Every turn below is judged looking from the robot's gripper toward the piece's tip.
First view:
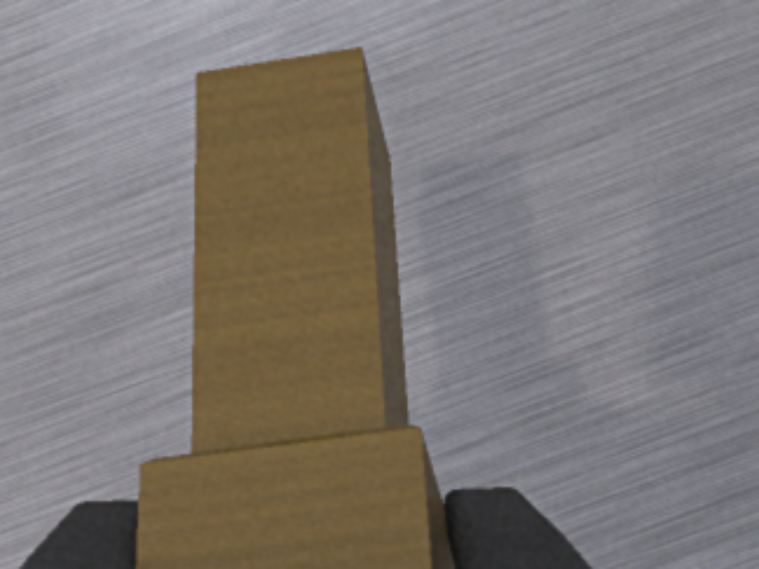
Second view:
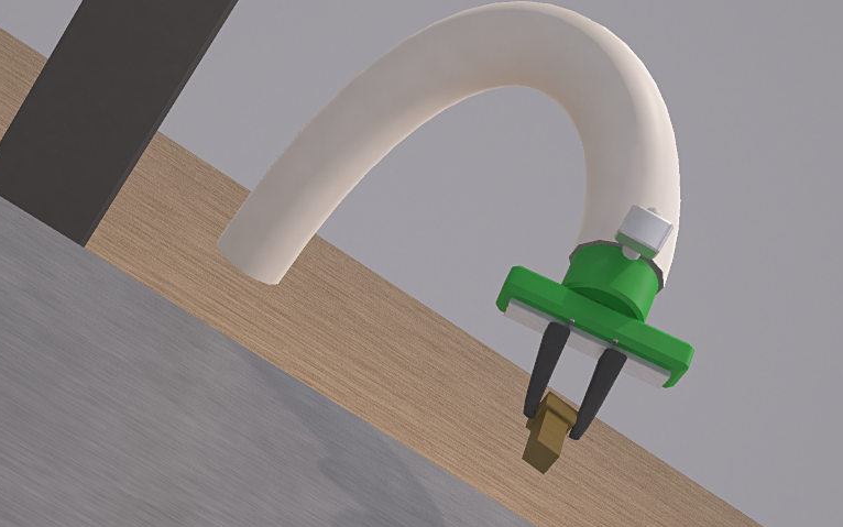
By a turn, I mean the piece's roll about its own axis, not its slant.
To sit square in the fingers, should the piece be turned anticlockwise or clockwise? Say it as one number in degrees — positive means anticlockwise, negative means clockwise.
-12

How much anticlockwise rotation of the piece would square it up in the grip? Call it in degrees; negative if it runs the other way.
-12
